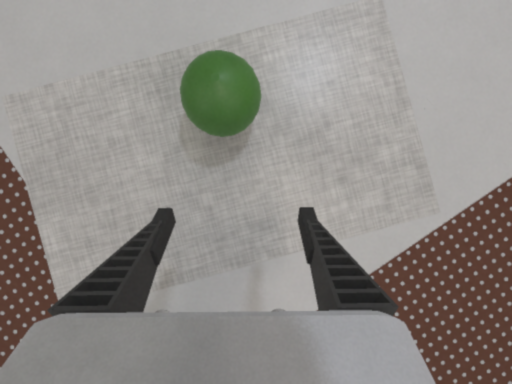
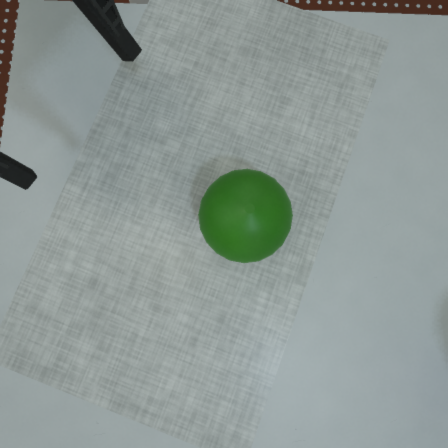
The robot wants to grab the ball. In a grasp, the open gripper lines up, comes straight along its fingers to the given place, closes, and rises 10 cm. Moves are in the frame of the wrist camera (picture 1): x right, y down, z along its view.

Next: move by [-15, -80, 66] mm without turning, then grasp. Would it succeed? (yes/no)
yes

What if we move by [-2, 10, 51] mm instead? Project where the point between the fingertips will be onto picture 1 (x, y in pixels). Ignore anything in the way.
[239, 221]

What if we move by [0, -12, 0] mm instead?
[236, 194]

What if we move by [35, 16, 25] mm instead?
[291, 235]

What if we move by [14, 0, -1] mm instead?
[261, 214]
